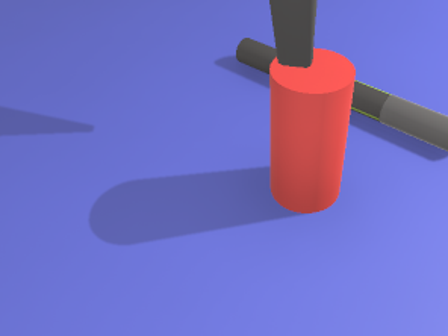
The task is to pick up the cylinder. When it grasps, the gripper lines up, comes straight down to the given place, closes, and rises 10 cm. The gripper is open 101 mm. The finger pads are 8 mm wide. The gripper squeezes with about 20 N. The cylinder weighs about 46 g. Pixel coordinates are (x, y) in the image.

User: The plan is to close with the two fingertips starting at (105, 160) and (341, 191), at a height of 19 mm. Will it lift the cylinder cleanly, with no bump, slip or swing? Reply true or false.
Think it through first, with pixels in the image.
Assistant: Way in: clear.
The fingers overlap it by 44 mm from their tips.
They only catch its edge, so the first finger pushes it aside.
Answer: false
